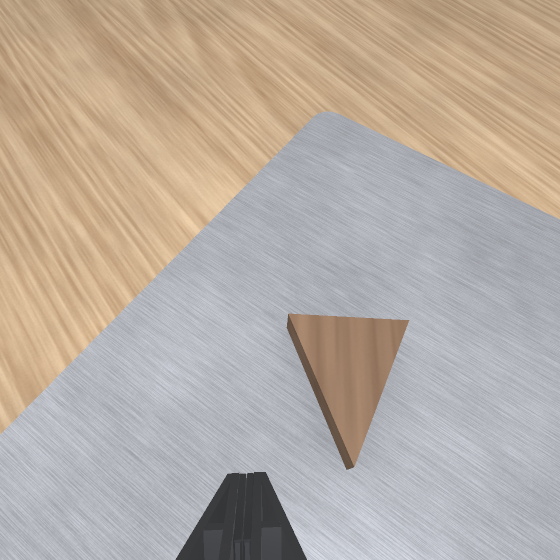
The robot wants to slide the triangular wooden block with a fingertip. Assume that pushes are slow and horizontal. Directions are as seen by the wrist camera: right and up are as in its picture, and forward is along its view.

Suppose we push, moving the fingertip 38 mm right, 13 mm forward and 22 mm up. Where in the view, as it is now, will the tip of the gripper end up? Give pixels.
(358, 408)

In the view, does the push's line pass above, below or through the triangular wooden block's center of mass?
Below it

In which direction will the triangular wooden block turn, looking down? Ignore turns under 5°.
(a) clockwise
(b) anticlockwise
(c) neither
b

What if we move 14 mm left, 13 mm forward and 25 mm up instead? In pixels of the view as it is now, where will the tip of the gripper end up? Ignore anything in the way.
(211, 401)
